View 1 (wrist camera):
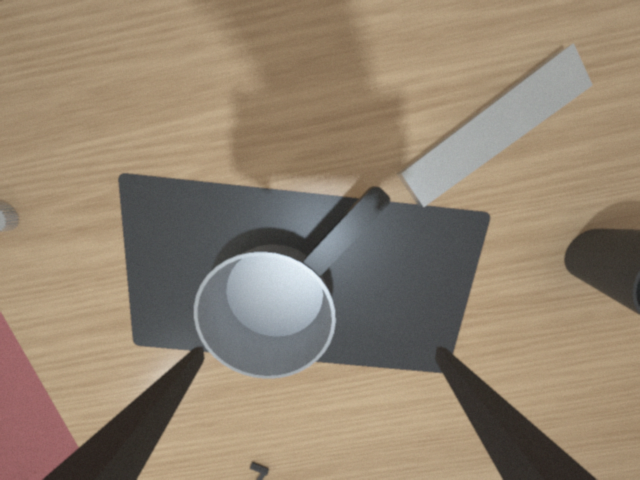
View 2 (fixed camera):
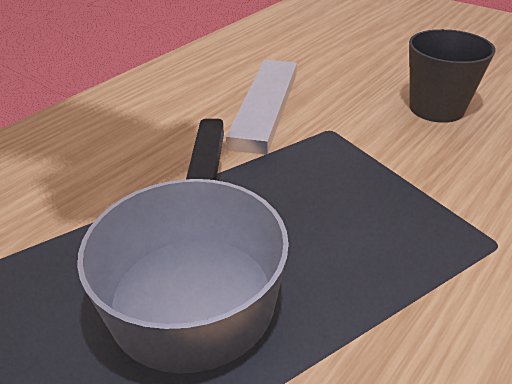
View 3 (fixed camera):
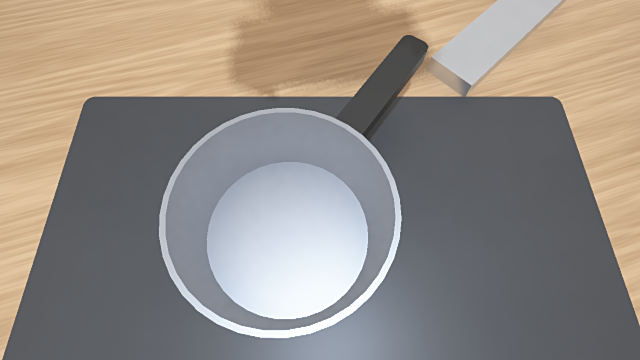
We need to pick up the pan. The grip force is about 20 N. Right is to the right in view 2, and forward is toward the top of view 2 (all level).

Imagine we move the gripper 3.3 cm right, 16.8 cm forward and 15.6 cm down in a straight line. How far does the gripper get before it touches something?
All the way
